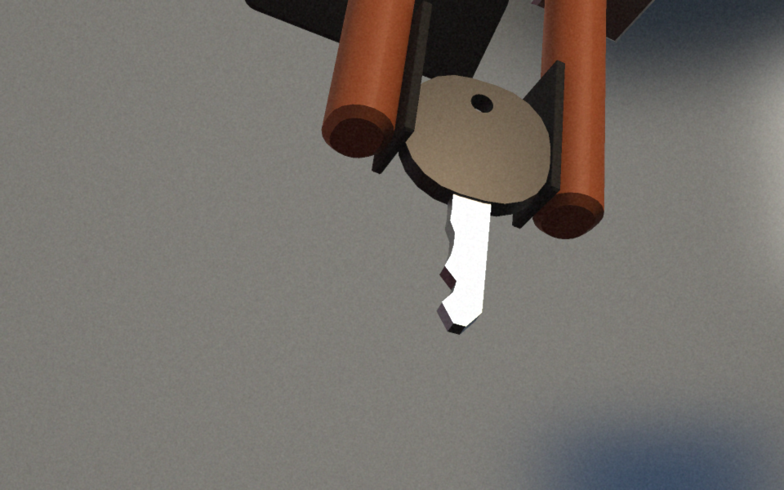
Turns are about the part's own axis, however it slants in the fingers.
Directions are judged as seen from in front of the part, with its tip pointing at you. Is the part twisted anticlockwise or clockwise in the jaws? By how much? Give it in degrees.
Anticlockwise, 9°
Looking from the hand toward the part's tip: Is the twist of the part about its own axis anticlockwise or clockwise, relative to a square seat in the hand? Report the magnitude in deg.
Clockwise, 9°
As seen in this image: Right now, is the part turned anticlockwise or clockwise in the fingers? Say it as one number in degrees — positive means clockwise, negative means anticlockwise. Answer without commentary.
-9
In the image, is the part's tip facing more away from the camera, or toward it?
Toward
